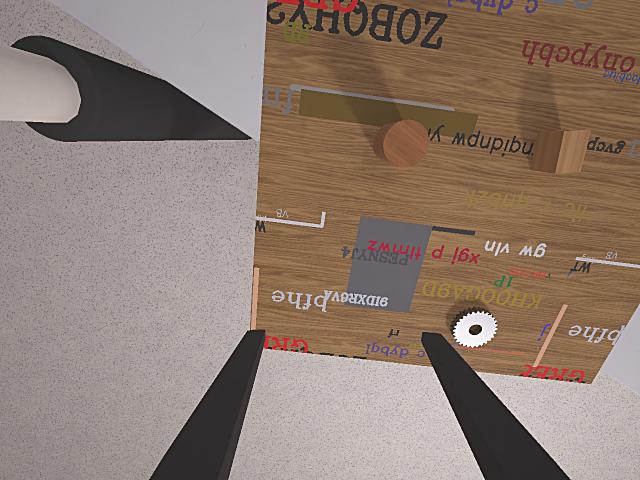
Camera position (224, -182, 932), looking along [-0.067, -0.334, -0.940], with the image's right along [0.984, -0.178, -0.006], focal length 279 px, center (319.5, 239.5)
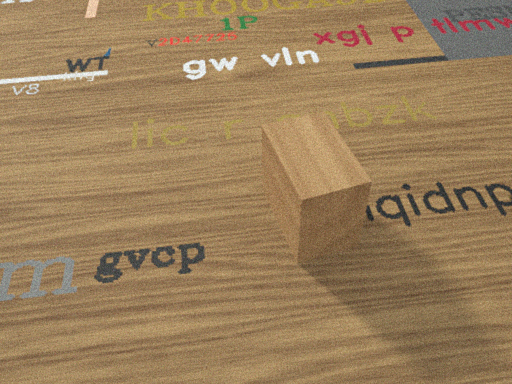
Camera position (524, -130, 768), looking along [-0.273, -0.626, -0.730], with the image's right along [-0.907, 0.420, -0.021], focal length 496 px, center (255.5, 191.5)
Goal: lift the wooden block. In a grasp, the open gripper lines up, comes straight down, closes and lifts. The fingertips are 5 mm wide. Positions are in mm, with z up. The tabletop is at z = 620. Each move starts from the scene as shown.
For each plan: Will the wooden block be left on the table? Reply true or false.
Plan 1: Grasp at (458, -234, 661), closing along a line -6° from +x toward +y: true
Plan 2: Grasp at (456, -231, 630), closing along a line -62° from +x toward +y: false
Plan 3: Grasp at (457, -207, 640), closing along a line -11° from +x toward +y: true
